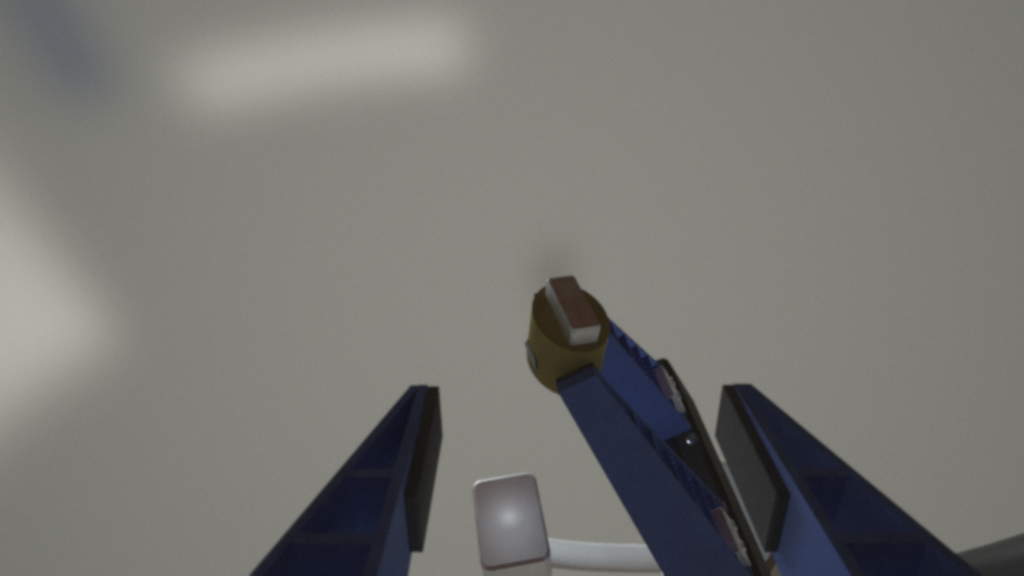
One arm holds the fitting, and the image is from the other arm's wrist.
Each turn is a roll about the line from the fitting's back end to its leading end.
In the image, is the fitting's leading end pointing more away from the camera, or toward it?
toward
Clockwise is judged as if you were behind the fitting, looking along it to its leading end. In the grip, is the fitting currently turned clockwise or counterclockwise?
clockwise
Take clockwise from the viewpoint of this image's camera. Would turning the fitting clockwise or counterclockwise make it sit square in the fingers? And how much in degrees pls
clockwise, 8 degrees
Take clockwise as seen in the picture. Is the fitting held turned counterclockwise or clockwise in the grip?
counterclockwise
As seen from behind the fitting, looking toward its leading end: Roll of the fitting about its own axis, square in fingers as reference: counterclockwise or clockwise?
clockwise
